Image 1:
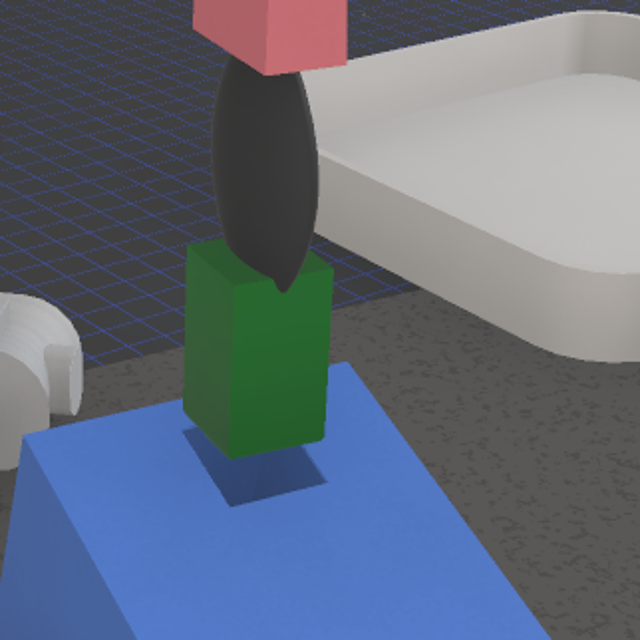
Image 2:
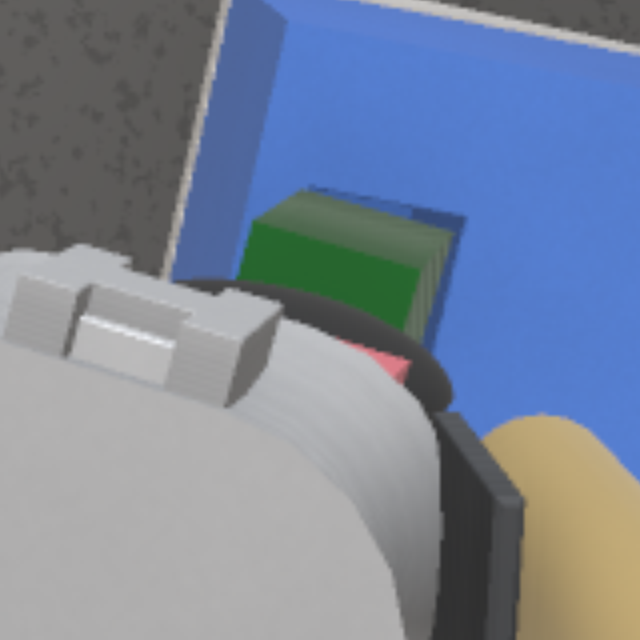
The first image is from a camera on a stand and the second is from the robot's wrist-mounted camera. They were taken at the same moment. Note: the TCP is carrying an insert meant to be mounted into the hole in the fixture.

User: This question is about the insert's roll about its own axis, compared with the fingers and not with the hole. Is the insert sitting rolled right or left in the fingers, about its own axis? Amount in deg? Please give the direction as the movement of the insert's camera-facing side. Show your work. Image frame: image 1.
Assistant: Across its tip, its midline runs from [207, 437] to [297, 419]
Square in the fingers, that would run from [214, 442] to [290, 414]
So it's rolled about 14° left
Final answer: 14° left
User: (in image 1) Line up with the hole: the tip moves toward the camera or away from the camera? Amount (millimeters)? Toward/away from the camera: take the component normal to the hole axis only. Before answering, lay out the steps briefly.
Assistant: Image 1: tip at [252, 427], hole at [253, 455]
Image 2: tip at [357, 283], hole at [369, 279]
Let g be the gap along the axis, d the offset away from image 1's camera, and s the offset to the right in image 1
s ≈ -1.0 mm
In image 1 it looks 3.4 mm out along the axis: 0.72 g + 0.7 d = 3.4
In image 2 it looks -0.4 mm out along the axis: 0.27 g - 0.96 d - 0.05 s = -0.4
Solving: g = 3.4 mm, d = 1.4 mm
Final answer: 1.4 mm toward
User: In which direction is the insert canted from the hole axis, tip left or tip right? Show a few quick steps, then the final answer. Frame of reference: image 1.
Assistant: Tip at [252, 427]
50 mm back along its center line: [266, 61]
If it were straight, that would be at [330, 121]
The difference has a component of 77.9 px left
At about 8.51 px/mm, that's 77.9 / 8.51 = 9.2 mm
Its rear end leans asin(9.2 / 50) = 11° that way, so its tip points right
Final answer: Right
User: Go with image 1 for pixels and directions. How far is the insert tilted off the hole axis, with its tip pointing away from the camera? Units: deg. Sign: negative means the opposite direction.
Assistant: -15
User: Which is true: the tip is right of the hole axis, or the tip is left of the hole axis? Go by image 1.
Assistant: Left
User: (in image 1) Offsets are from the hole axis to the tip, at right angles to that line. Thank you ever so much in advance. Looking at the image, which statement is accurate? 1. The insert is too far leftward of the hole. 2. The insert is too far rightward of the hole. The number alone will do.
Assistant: 1
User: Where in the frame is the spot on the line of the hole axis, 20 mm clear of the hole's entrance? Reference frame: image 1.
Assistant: [282, 343]
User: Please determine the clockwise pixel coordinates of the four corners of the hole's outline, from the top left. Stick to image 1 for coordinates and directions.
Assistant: [181, 429], [275, 407], [326, 481], [230, 506]
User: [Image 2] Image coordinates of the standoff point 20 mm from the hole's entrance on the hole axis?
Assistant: [411, 332]
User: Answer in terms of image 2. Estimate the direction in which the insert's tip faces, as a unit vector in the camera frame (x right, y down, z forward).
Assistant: [0.31, -0.16, 0.94]
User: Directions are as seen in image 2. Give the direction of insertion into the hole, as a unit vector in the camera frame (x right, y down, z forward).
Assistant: [0.01, -0.23, 0.97]
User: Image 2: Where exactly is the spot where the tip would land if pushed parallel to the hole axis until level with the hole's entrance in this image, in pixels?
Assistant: [350, 275]
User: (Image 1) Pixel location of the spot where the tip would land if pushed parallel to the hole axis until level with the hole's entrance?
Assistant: [248, 446]
